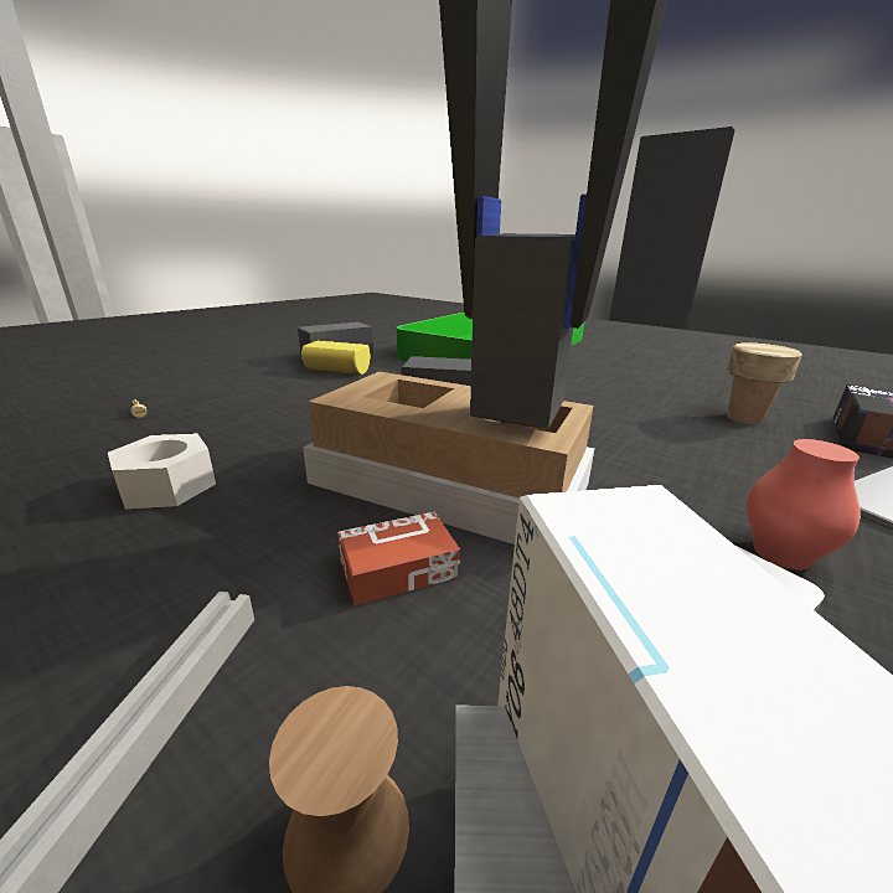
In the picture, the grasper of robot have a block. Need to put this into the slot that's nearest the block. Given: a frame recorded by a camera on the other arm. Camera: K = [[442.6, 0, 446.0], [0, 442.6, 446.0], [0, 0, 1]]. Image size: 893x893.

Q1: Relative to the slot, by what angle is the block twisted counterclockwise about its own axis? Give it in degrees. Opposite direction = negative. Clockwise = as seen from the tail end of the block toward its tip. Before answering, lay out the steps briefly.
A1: Across its tip, its midline runs from [485, 404] to [554, 415]
Matched to the slot, that would run from [485, 403] to [553, 415]
So it's rolled about 2° counterclockwise
Answer: 2

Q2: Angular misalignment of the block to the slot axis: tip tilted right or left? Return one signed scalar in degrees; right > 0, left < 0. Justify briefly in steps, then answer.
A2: Tip at [518, 409]
50 mm back along its center line: [531, 258]
If it were straight, that would be at [532, 258]
The difference has a component of 1.8 px left
At about 3.27 px/mm, that's 1.8 / 3.27 = 0.6 mm
Its tail end leans asin(0.6 / 50) = 1° that way, so its tip points right
Answer: 1

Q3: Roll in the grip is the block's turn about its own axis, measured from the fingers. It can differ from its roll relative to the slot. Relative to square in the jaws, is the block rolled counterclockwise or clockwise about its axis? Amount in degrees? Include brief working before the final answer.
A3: Across its tip, its midline runs from [485, 404] to [554, 415]
Square in the fingers, that would run from [485, 404] to [554, 415]
So it's rolled about 0°
Answer: 0°

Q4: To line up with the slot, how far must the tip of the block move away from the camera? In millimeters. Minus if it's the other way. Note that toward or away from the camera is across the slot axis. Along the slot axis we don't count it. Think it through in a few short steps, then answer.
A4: Tip at [518, 409], slot at [526, 412]
Gap along the axis ≈ 4.4 mm
Pushed straight in, it lands at [517, 420]
Its miss has a component of 8.7 px closer to the camera
Scale that way ≈ 0.95 px/mm
Offset = 8.7 / 0.95 = 9.2 mm
Answer: 9.2

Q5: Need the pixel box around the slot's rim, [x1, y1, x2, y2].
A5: [477, 396, 572, 433]

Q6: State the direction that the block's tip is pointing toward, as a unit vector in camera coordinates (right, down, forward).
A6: [0.00, 0.89, 0.46]

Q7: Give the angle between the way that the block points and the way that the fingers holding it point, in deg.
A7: 1°

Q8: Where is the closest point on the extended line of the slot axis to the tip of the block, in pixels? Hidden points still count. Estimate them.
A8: [527, 402]
